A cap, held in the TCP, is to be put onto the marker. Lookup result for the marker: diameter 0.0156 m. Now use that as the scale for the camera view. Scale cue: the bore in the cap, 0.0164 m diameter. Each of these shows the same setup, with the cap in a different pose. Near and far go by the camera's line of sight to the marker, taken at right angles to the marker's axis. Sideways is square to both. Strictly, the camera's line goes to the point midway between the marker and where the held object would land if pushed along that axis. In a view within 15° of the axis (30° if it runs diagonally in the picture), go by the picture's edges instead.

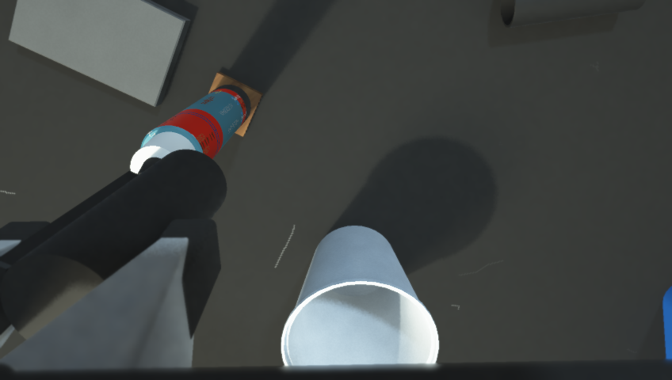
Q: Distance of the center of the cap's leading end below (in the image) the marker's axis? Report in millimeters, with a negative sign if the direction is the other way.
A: 0.2
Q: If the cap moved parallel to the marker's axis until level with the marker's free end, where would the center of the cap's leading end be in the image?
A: (193, 181)
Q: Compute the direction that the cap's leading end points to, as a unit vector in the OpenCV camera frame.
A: [0.08, -0.37, 0.93]
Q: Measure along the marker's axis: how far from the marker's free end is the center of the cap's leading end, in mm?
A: 1.6 mm

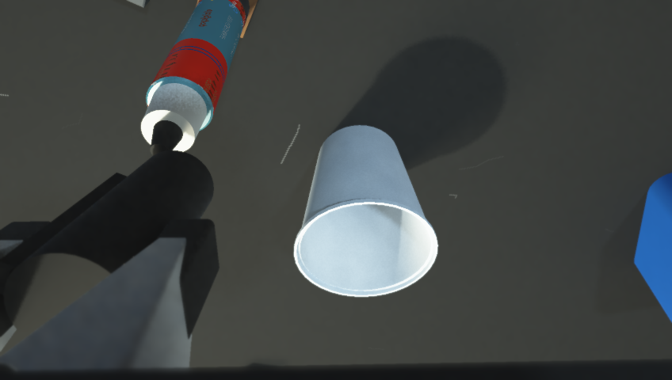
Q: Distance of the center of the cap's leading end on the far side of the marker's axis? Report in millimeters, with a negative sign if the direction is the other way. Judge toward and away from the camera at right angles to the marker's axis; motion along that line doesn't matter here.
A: 3.4
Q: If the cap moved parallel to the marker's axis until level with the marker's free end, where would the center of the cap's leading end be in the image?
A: (182, 170)
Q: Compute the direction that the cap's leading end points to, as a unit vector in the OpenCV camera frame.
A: [-0.01, -0.36, 0.93]
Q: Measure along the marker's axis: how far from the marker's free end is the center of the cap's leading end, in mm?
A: 5.8 mm

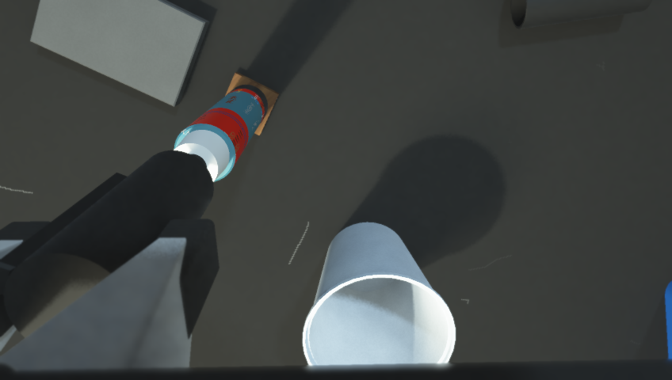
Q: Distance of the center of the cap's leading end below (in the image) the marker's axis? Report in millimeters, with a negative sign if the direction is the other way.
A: 0.0
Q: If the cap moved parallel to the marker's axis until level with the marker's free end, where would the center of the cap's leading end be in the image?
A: (184, 176)
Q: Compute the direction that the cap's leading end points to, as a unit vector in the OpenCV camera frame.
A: [-0.01, -0.36, 0.93]
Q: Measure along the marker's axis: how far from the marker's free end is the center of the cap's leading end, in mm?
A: 6.3 mm

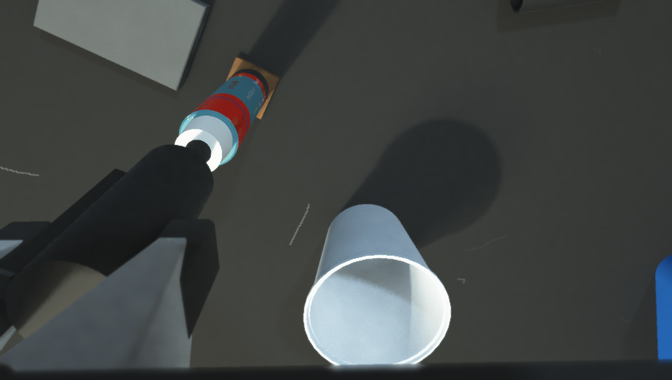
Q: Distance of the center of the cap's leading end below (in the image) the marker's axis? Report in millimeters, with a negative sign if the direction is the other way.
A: 0.0
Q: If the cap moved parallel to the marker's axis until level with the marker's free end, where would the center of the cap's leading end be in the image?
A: (190, 162)
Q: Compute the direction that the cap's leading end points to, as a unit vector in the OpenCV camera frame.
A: [-0.01, -0.40, 0.91]
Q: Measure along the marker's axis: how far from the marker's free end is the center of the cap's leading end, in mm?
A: 12.6 mm

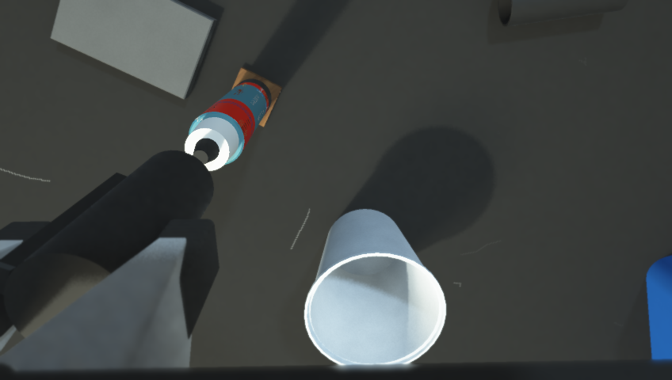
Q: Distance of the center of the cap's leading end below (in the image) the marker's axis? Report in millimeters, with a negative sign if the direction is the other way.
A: 0.3
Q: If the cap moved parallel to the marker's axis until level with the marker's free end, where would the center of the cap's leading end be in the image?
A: (200, 158)
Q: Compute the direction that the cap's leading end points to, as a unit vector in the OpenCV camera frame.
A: [-0.01, -0.36, 0.93]
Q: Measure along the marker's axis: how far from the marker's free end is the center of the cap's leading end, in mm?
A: 22.8 mm

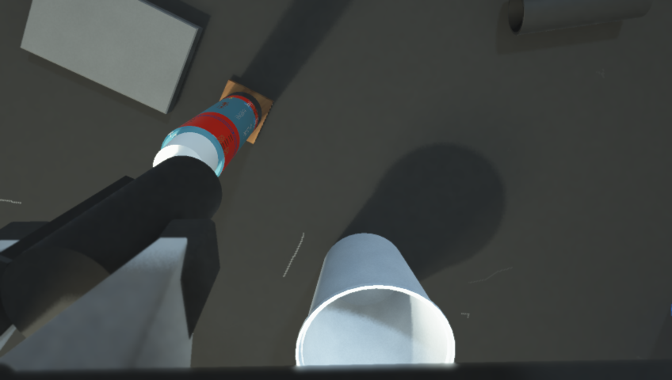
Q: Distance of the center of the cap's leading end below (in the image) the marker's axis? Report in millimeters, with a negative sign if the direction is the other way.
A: 2.8
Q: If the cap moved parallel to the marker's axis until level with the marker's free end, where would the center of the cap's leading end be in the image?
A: (187, 189)
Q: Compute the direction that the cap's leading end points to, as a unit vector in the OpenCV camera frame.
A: [0.04, -0.32, 0.95]
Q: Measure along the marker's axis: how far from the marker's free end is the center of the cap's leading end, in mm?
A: 1.0 mm

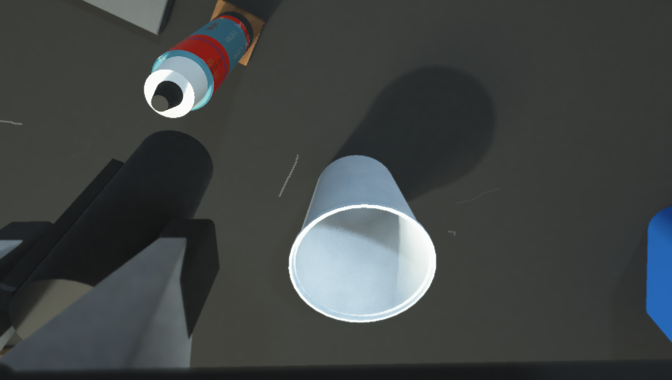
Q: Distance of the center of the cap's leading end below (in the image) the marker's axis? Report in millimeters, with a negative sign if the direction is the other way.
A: 10.7
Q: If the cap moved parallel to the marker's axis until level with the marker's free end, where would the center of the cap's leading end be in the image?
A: (192, 140)
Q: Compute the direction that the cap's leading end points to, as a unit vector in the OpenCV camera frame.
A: [0.00, -0.51, 0.86]
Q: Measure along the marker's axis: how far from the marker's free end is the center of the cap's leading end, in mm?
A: 15.4 mm

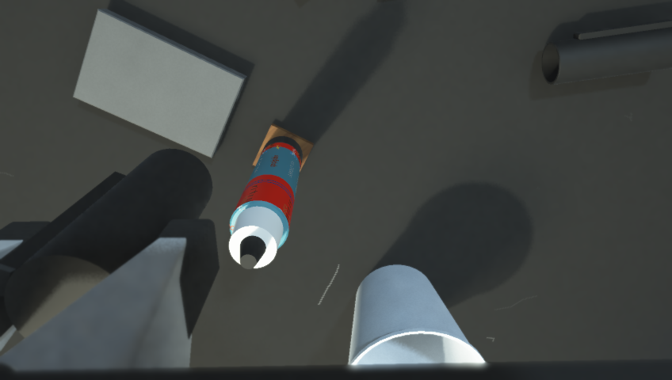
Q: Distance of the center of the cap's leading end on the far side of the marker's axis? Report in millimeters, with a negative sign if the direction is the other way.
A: -12.6
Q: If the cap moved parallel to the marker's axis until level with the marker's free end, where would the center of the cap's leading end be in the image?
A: (178, 180)
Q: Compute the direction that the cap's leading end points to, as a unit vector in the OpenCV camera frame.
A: [-0.02, -0.37, 0.93]
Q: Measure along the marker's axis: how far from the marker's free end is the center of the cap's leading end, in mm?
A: 2.1 mm
